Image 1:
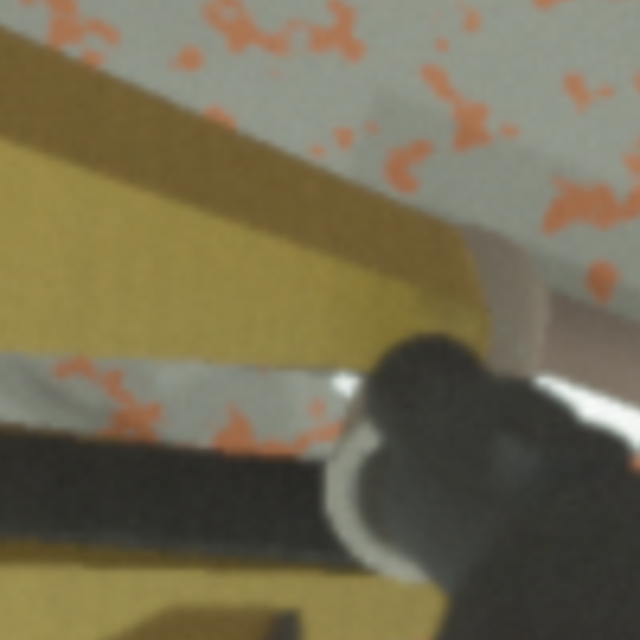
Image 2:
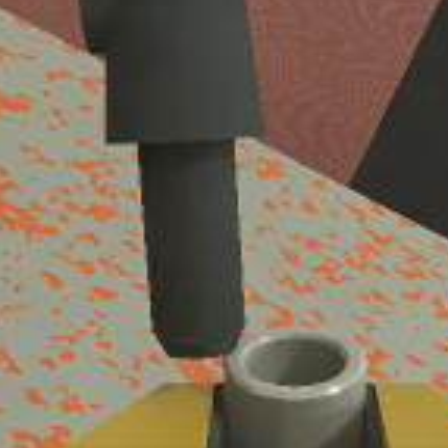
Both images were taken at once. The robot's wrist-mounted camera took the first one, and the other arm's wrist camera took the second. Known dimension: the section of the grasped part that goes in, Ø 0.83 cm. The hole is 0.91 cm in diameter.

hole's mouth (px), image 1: (420, 495)
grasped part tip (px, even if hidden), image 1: (418, 382)
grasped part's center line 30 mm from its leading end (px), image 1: (551, 559)
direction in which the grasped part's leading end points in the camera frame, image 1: [-0.34, -0.47, 0.82]
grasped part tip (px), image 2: (200, 352)
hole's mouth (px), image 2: (294, 358)
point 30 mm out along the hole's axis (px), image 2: (294, 22)
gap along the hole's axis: 1.2 mm
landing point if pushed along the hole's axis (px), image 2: (201, 364)
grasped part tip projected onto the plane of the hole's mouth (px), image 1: (419, 376)
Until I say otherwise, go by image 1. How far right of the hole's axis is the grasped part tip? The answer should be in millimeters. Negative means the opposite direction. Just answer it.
-2.0
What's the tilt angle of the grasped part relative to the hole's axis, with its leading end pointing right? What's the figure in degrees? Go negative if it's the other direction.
-19.0
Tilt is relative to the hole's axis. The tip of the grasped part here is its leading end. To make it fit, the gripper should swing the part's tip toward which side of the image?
Right
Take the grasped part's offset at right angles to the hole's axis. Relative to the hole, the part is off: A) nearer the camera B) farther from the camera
A
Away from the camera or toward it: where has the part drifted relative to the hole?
Toward it
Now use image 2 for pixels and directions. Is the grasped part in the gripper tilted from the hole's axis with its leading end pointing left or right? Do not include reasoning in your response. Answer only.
right
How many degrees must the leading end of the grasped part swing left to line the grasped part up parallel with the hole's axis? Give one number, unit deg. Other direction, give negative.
+2.1
